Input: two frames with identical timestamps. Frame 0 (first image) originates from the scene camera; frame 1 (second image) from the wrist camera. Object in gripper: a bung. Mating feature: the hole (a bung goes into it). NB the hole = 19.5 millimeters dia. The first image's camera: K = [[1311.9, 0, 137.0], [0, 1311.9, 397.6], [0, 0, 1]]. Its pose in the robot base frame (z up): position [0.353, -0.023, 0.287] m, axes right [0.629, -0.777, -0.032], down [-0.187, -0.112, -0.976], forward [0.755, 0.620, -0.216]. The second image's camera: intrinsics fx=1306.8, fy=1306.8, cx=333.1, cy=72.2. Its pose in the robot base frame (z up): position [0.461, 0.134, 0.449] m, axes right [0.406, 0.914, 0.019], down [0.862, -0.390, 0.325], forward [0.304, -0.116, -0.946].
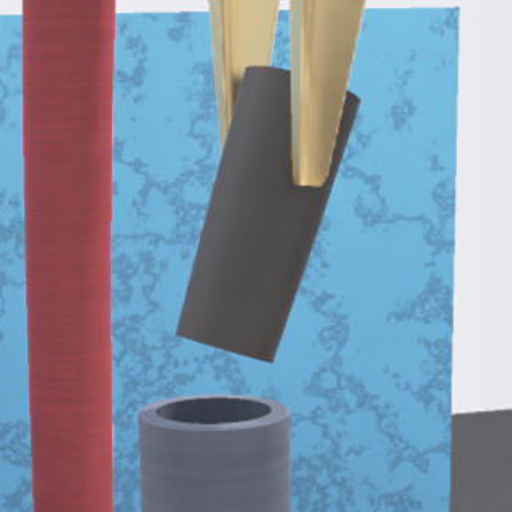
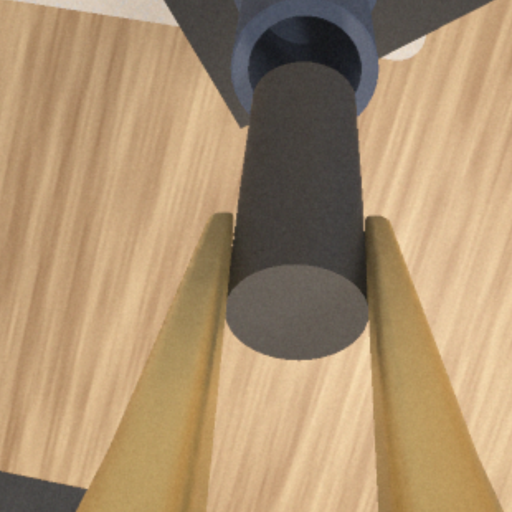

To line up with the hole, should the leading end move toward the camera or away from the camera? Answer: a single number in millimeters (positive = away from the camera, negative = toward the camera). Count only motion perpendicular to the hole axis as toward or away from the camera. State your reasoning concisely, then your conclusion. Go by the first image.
The first image: leading end at (223, 349), hole at (213, 410)
The second image: leading end at (304, 102), hole at (304, 70)
Let g be the gap along the axis, d the offset away from the first image's camera, and s the offset to the right in the first image
s ≈ 1.9 mm
In the first image it looks 10.2 mm out along the axis: 0.97 g + 0.23 d = 10.2
In the second image it looks -0.1 mm across the axis (right is positive): 0.87 d - 0.49 s = -0.1
Solving: g = 10.3 mm, d = 1.0 mm
So: -1.0

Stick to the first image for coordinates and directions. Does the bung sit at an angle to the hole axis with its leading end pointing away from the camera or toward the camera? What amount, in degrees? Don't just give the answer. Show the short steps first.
If it were straight, the bung would be seen about 80° from end-on
It's seen about 89° from end-on
Its rear end leans 89 - 80 = 9° away from the camera, so its leading end points toward the camera
So: toward, 9°

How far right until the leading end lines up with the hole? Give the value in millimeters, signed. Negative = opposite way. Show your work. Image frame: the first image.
Leading end at (223, 349), hole at (213, 410)
Gap along the axis ≈ 10.2 mm
Pushed straight in, it lands at (224, 408)
Its miss has a component of 11.5 px right
Scale that way ≈ 5.94 px/mm
Offset = 11.5 / 5.94 = 1.9 mm
So: -1.9
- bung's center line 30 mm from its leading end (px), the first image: (275, 175)
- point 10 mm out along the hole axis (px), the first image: (212, 351)
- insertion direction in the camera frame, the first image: [0.03, 0.98, 0.22]
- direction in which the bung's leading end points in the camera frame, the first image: [-0.28, 0.96, 0.07]
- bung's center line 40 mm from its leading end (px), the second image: (297, 285)
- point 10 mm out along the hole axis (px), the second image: (304, 89)
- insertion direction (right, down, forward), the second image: [-0.02, -0.32, 0.95]
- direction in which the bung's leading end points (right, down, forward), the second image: [0.00, -0.63, 0.78]
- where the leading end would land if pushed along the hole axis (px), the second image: (304, 81)
